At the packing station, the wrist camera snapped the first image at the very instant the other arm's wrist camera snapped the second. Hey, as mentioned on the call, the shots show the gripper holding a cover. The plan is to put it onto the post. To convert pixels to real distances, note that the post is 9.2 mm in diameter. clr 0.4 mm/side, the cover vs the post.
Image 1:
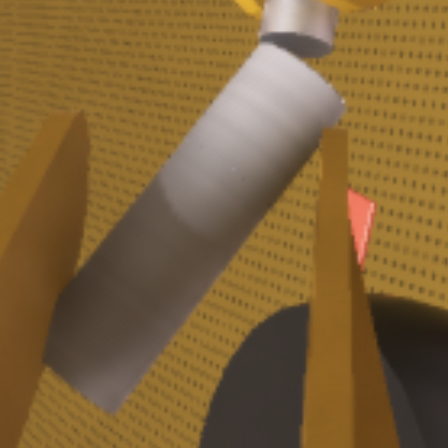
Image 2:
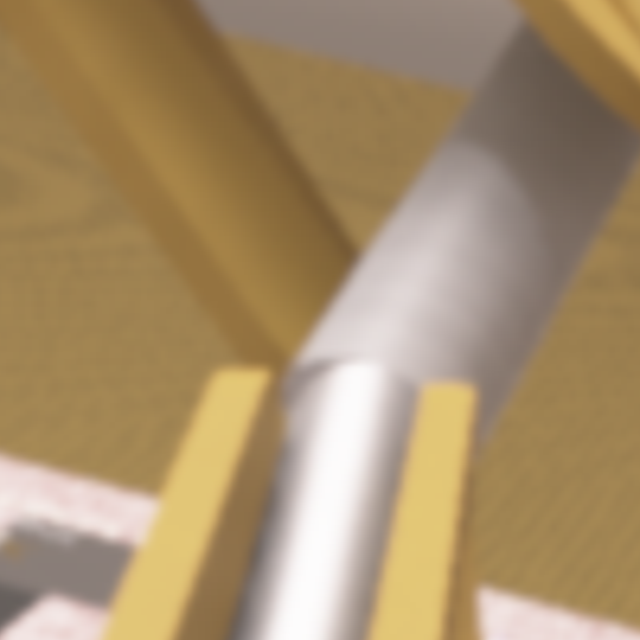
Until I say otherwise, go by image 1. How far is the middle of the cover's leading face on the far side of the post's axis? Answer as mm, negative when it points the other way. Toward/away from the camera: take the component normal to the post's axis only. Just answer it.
1.6
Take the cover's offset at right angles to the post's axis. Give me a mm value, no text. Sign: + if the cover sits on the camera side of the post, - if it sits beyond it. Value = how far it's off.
-1.6
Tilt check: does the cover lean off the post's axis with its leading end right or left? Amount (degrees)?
Right, 29°
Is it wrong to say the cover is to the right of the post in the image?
No
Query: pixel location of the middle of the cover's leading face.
(303, 76)
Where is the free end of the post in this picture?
(295, 45)
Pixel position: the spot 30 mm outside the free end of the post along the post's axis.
(255, 295)
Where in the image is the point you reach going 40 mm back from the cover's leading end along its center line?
(86, 354)
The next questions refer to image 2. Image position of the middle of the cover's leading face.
(372, 434)
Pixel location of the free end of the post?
(362, 427)
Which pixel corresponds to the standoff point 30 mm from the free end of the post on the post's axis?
(408, 230)
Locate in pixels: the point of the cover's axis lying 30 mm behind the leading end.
(549, 139)
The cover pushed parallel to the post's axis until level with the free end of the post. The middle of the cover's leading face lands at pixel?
(366, 459)
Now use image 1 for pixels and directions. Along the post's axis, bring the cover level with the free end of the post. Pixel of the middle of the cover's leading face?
(307, 51)
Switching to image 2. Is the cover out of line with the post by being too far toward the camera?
No
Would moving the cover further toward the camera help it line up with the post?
Yes
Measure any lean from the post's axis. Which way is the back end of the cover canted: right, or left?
It's canted right.
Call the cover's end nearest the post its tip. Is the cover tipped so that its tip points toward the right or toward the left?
Its tip points toward the left.
